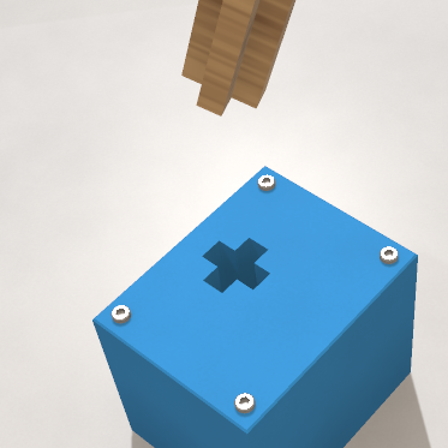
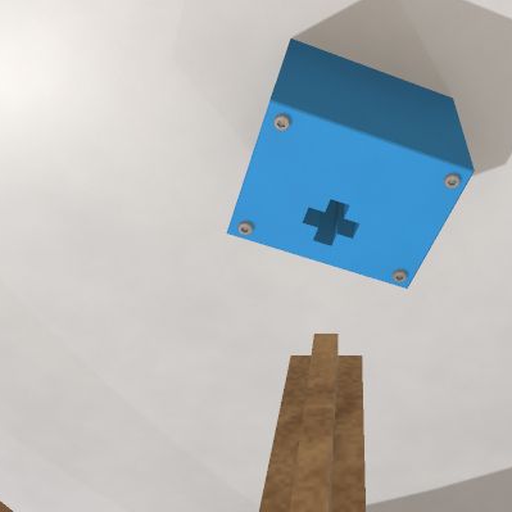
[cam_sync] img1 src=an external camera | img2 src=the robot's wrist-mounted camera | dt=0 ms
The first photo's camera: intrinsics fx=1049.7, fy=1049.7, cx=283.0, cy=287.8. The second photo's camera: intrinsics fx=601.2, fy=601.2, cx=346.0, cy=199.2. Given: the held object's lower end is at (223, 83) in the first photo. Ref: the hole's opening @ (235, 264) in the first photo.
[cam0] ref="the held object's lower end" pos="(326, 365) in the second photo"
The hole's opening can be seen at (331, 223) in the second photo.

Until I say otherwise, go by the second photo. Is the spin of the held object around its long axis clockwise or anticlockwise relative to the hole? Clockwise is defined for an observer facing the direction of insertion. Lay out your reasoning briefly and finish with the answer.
Across its tip, its midline runs from (291, 365) to (362, 365)
Matched to the hole, that would run from (293, 354) to (359, 377)
So it's rolled about 21° anticlockwise
Answer: Anticlockwise

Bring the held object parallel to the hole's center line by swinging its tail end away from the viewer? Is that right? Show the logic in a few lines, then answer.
If it were straight, the held object would be seen about 49° from end-on
It's seen about 30° from end-on
Its tail end leans 49 - 30 = 19° toward the viewer, so its tip points away from the viewer
Answer: Yes

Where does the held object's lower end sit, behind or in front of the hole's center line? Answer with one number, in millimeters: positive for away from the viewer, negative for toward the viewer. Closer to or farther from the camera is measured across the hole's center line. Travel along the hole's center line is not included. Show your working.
The second photo: tip at (326, 365), hole at (331, 223)
The first photo: tip at (223, 83), hole at (235, 264)
Let g be the gap along the axis, d the offset away from the second photo's camera, and s the offset to the right in the second photo
s ≈ 2.0 mm
In the second photo it looks 34.4 mm out along the axis: 0.58 g + 0.82 d - 0.01 s = 34.4
In the first photo it looks 3.5 mm across the axis (right is positive): -0.84 d - 0.55 s = 3.5
Solving: g = 67.1 mm, d = -5.5 mm
Answer: -5.5
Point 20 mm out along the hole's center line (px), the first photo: (228, 215)
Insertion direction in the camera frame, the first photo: [0.06, 0.60, 0.80]
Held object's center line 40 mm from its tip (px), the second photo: (316, 483)
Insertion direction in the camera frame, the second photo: [0.03, -0.54, 0.84]
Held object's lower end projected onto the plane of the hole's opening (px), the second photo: (338, 210)
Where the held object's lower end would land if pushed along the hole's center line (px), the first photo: (251, 276)

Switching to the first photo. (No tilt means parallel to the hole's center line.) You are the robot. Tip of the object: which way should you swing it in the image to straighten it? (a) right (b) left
a
